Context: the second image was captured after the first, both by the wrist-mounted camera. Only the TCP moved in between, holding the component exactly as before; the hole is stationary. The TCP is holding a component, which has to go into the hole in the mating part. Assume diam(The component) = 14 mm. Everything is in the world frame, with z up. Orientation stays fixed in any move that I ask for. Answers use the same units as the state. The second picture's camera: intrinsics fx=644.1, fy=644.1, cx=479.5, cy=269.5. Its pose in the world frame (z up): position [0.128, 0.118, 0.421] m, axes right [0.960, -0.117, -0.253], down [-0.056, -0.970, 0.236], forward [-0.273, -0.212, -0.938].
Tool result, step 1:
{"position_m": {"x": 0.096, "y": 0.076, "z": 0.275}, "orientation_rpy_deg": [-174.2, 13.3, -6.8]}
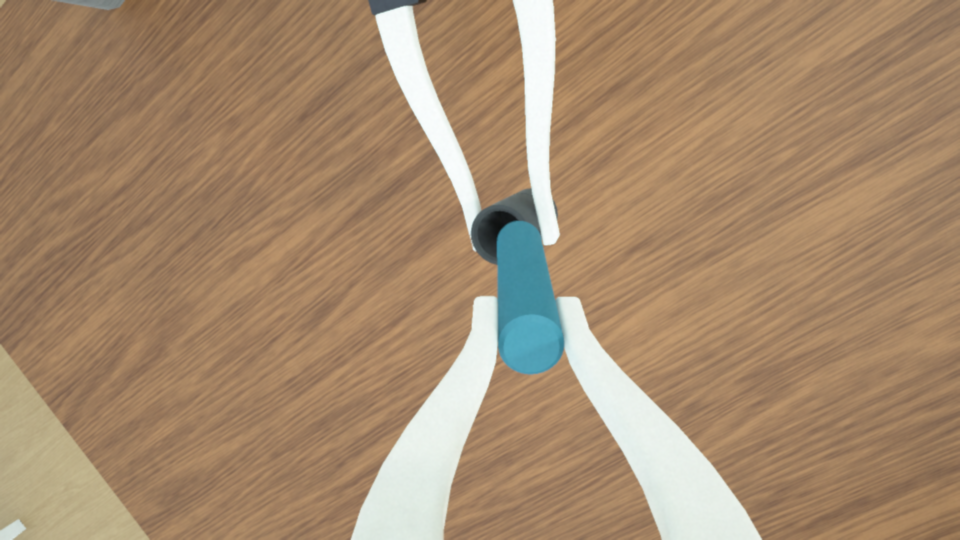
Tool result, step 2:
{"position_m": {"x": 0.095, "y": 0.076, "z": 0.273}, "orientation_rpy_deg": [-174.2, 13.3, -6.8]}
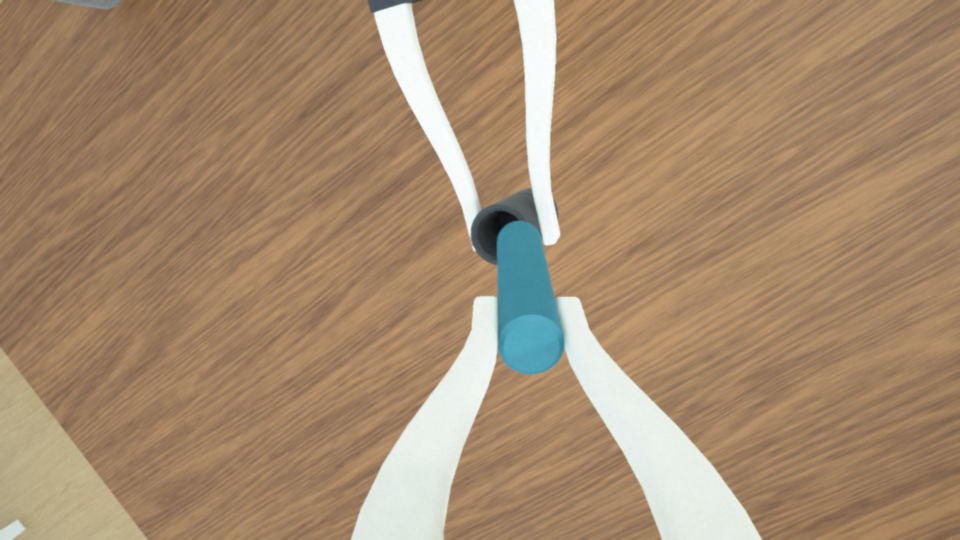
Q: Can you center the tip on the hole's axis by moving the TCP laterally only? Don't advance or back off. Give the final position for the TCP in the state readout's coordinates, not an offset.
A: {"x": 0.087, "y": 0.078, "z": 0.272}
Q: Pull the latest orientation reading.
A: [-174.2, 13.3, -6.8]
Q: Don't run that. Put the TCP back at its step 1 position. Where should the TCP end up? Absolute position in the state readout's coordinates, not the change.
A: {"x": 0.096, "y": 0.076, "z": 0.275}
